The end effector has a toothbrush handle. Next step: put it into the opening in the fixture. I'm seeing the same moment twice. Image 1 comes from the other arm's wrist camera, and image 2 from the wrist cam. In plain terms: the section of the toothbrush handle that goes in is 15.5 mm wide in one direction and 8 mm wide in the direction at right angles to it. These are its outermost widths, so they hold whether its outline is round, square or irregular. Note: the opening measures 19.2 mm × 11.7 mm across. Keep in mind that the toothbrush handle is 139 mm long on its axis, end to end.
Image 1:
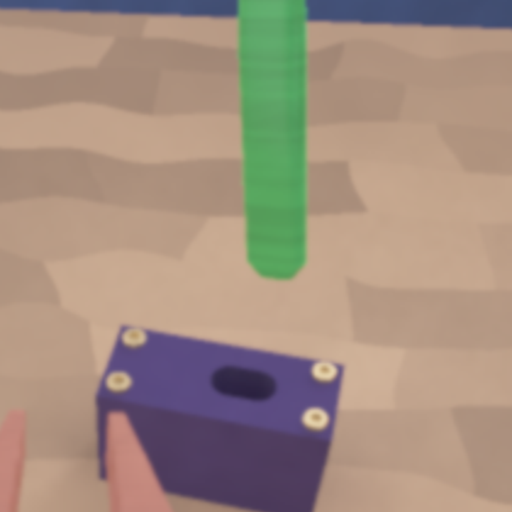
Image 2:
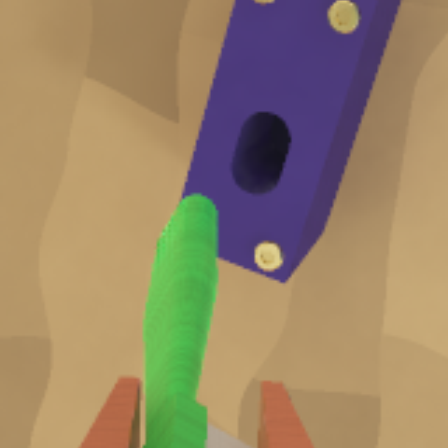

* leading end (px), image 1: (276, 275)
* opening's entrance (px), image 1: (243, 383)
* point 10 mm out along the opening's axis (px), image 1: (246, 359)
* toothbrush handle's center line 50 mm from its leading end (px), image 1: (272, 68)
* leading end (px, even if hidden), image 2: (187, 227)
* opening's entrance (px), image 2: (260, 153)
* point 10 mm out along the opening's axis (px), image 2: (248, 165)
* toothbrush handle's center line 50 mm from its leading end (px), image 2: (181, 293)
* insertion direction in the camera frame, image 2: [0.26, -0.43, 0.86]
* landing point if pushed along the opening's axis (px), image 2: (247, 170)
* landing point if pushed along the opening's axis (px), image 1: (258, 390)
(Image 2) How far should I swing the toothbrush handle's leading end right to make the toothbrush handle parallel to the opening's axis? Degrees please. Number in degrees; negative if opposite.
17
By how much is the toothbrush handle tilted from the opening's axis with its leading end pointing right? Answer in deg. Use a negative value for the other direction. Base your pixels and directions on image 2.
-17
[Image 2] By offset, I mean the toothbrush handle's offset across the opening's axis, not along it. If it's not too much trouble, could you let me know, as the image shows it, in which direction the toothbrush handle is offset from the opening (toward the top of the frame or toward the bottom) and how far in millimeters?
Toward the bottom of the frame, 4 mm
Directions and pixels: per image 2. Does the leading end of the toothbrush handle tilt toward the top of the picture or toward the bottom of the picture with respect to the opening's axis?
down
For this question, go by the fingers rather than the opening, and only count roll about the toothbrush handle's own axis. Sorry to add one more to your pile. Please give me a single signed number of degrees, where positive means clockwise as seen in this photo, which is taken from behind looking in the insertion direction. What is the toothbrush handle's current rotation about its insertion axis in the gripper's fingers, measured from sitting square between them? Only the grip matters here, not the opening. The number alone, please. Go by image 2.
29
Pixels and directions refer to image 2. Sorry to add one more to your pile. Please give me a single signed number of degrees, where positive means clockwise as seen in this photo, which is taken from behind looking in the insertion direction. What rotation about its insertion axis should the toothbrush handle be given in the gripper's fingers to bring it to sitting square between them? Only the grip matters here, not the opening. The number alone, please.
-29
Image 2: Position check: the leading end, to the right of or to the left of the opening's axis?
left
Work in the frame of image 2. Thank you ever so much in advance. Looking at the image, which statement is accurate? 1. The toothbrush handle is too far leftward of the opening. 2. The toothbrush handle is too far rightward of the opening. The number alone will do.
1
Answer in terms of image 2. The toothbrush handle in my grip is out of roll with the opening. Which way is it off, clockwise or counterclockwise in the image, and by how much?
Clockwise, by 14°.
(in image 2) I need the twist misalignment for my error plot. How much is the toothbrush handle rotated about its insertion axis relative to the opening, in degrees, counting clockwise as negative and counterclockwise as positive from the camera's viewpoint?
-14°
